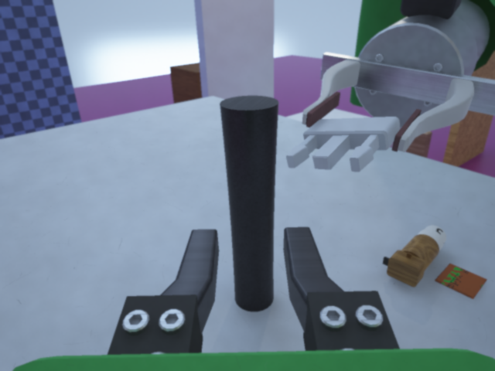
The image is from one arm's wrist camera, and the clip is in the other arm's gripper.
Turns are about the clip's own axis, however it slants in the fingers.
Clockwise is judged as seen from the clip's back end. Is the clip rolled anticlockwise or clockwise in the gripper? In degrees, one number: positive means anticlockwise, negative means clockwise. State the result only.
-16

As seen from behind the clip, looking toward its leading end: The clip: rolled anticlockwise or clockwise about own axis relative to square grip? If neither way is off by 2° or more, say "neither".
clockwise

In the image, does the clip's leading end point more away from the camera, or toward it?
toward

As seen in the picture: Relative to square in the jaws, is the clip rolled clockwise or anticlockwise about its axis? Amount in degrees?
16° anticlockwise
